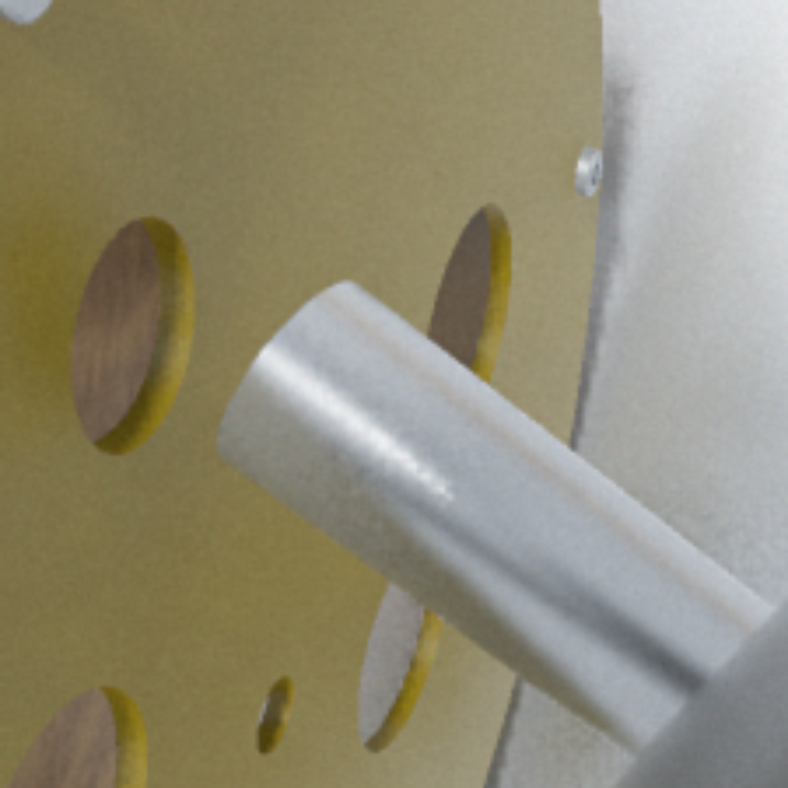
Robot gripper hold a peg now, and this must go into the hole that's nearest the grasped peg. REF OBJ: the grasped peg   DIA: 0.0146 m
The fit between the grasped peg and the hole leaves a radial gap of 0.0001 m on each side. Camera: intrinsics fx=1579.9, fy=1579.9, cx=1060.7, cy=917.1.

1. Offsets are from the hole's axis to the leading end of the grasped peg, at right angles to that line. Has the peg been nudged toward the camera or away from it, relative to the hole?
Away from it
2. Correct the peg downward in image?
Yes
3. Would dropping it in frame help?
Yes
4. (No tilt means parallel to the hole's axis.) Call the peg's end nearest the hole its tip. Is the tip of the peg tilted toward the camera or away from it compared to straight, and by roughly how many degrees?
Toward the camera, 4°
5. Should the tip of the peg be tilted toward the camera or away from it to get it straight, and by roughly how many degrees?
Away from the camera, 4°
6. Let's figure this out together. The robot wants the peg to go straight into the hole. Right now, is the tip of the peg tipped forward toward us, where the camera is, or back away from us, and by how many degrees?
Forward toward us, 4 degrees.
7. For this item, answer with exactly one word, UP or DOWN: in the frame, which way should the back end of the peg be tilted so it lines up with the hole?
UP
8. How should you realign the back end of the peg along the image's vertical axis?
Tilt it up
